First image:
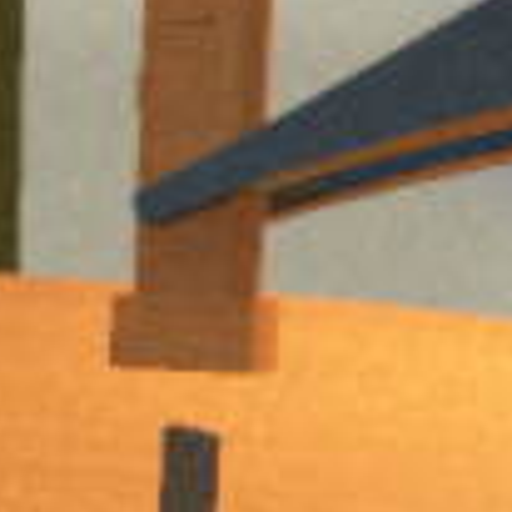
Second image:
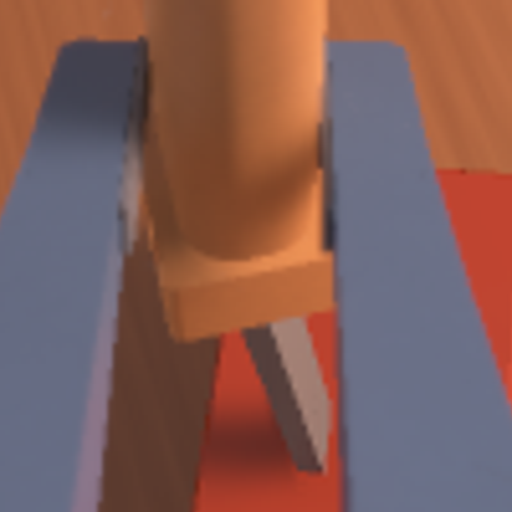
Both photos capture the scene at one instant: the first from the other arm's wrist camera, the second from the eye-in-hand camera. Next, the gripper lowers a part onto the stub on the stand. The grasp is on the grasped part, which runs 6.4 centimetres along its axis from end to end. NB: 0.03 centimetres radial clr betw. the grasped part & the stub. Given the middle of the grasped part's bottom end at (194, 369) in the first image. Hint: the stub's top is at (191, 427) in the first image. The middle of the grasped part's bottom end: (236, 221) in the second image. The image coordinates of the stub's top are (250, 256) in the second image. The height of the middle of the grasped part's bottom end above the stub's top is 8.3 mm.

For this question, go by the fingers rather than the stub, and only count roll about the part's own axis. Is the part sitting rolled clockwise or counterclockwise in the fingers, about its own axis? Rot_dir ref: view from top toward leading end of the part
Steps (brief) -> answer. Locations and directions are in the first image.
Across its leading end, its midline runs from (126, 365) to (263, 373)
Square in the fingers, that would run from (134, 364) to (256, 373)
So it's rolled about 13° counterclockwise
=> counterclockwise
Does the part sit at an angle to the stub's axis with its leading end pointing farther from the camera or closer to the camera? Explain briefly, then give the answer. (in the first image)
If it were straight, the part would be seen about 79° from end-on
It's seen about 87° from end-on
Its top leans 87 - 79 = 8° farther from the camera, so its leading end points closer to the camera
=> closer
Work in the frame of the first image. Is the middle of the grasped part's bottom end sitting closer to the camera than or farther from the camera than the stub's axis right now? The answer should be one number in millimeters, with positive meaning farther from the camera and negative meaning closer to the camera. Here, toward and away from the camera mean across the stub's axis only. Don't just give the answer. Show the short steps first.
The first image: leading end at (194, 369), stub at (191, 427)
The second image: leading end at (236, 221), stub at (250, 256)
Let g be the gap along the axis, d the offset away from the first image's camera, and s the offset to the right in the first image
s ≈ 0.1 mm
In the first image it looks 8.0 mm out along the axis: 0.97 g + 0.23 d = 8.0
In the second image it looks -0.1 mm across the axis (right is positive): 0.97 d + 0.24 s = -0.1
Solving: g = 8.3 mm, d = -0.1 mm
=> -0.1
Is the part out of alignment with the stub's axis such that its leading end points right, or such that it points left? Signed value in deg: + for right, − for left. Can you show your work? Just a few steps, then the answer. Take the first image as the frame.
Leading end at (194, 369)
50 mm back along its center line: (208, 8)
If it were straight, that would be at (208, 4)
The difference has a component of 0.0 px left
At about 7.51 px/mm, that's 0.0 / 7.51 = 0.0 mm
Its top leans asin(0.0 / 50) = 0° that way
=> 0
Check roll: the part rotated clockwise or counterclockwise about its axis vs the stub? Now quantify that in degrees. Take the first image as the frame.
counterclockwise, 21°
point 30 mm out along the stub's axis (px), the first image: (200, 212)
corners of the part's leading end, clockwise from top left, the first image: (106, 367), (145, 363), (278, 371), (246, 375)
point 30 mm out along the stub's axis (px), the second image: (196, 104)
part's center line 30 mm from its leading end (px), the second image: (229, 21)
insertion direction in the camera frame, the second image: [0.10, 0.49, 0.87]
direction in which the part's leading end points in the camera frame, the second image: [-0.02, 0.56, 0.83]
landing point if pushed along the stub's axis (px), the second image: (249, 258)
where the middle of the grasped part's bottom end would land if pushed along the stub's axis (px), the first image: (191, 427)
